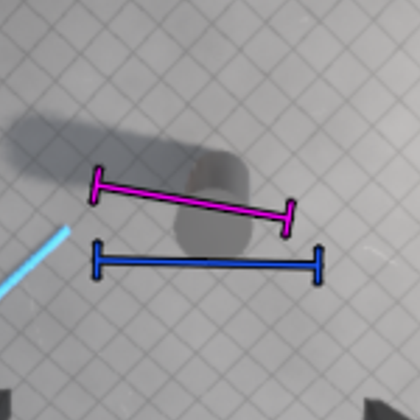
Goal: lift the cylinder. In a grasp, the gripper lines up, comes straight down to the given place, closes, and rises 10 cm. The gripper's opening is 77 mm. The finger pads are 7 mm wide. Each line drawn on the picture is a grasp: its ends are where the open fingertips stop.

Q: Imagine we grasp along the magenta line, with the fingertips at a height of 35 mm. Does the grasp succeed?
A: Yes.
